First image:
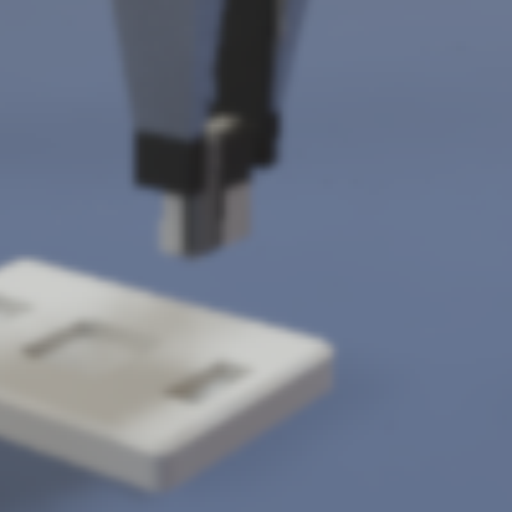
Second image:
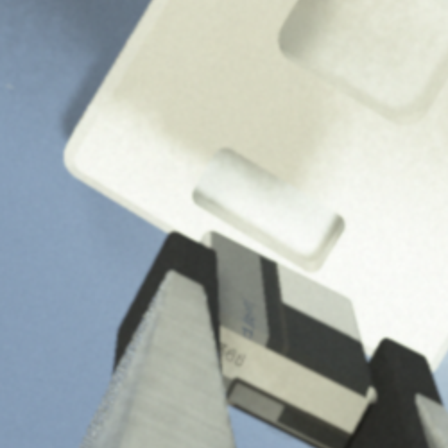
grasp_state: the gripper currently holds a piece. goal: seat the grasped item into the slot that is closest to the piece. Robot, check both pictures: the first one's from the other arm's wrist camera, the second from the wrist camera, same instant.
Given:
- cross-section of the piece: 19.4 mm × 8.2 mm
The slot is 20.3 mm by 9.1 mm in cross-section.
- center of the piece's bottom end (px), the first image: [206, 246]
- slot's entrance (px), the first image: [209, 381]
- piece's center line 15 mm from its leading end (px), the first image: [209, 169]
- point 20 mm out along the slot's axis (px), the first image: [207, 286]
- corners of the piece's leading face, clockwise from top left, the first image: [165, 253], [218, 232], [245, 238], [194, 260]
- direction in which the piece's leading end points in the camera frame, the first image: [-0.04, 0.94, 0.33]
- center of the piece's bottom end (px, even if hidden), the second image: [265, 291]
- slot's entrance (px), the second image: [268, 210]
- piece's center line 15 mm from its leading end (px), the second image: [272, 352]
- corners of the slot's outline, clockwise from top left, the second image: [221, 142], [350, 221], [315, 278], [186, 199]
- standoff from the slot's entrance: 28.3 mm
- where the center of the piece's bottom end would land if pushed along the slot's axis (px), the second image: [266, 210]
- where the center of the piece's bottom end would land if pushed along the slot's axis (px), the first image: [208, 382]

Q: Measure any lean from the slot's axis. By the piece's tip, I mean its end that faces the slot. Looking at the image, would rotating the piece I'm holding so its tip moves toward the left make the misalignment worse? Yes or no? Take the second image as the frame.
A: Yes

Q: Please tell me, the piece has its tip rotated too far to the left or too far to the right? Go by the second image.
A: Too far to the left.

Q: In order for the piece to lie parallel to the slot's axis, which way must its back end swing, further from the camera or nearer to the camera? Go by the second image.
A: nearer

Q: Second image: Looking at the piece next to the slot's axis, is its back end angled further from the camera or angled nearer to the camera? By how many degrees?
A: further, 2.3°

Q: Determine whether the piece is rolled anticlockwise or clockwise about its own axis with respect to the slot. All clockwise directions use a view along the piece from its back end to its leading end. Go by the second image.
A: anticlockwise

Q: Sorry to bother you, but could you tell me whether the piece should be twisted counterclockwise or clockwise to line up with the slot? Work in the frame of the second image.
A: Clockwise

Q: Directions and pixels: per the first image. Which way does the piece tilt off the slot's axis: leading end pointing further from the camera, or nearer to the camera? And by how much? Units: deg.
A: nearer, 2.9°

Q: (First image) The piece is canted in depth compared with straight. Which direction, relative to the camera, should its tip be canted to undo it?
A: Away from the camera
